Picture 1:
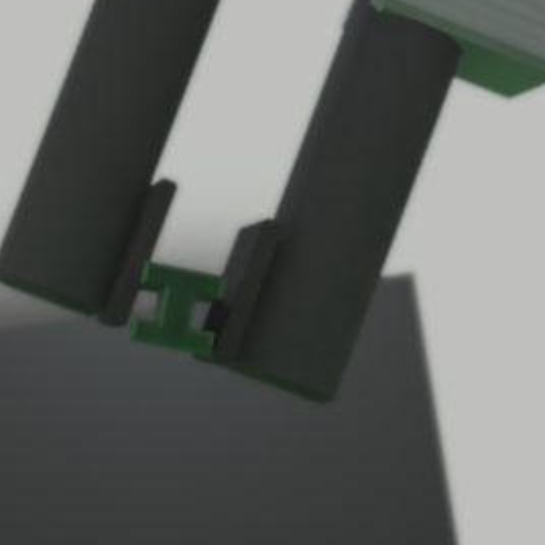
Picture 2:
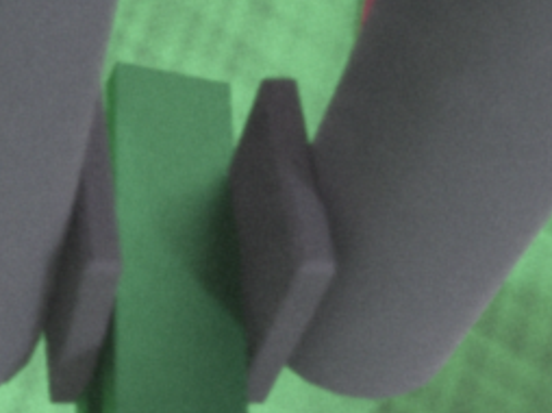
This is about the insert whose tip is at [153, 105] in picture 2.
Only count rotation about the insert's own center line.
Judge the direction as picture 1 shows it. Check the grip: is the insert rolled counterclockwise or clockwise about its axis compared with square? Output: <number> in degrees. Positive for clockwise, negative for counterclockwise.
-9
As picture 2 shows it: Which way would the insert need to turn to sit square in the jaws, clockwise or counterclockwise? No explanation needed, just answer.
Counterclockwise
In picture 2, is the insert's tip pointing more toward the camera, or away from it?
Away
